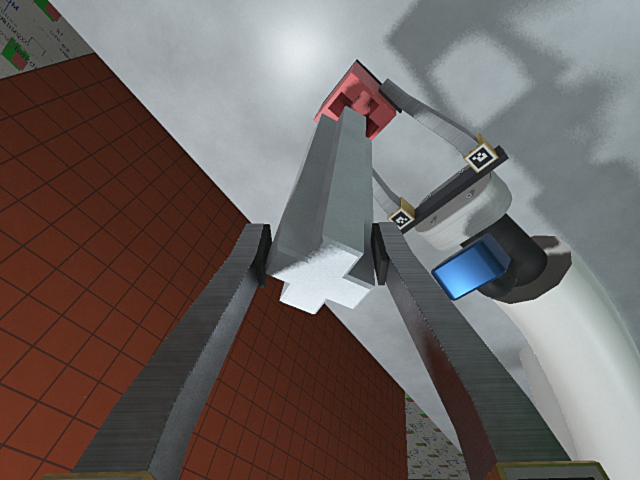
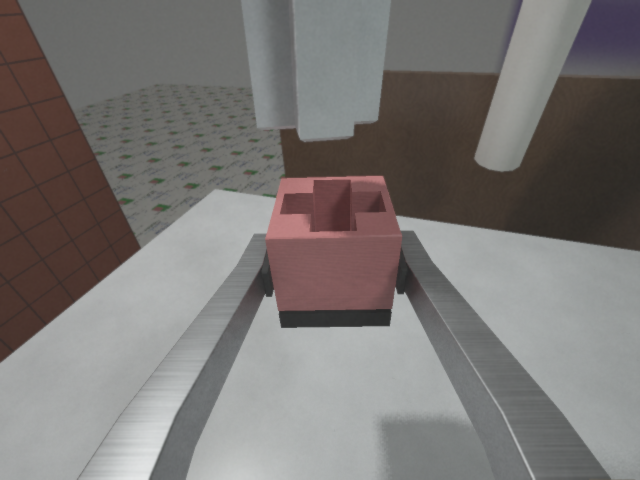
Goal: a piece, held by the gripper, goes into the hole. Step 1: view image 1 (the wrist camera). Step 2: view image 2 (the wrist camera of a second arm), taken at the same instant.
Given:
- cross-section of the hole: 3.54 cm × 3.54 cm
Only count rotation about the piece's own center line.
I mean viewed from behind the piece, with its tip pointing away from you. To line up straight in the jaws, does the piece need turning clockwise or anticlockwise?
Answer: Anticlockwise
